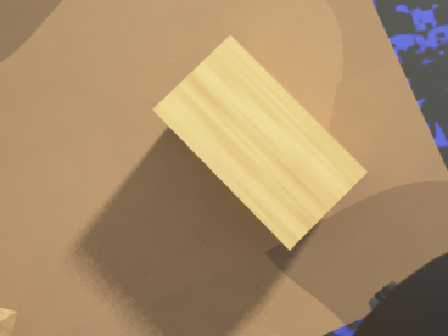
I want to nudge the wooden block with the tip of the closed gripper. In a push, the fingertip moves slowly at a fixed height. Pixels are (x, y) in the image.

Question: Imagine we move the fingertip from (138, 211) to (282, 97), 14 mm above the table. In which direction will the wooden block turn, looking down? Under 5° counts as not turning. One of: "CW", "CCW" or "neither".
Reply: CW

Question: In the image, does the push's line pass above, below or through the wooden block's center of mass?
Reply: Above it

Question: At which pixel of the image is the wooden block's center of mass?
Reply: (261, 144)

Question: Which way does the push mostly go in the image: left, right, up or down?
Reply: right
